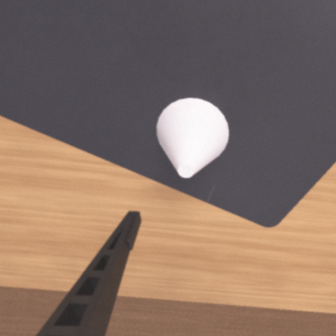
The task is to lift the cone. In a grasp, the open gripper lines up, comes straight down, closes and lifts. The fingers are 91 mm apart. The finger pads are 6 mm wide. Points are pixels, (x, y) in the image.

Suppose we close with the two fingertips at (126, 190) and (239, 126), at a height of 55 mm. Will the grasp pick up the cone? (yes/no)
no
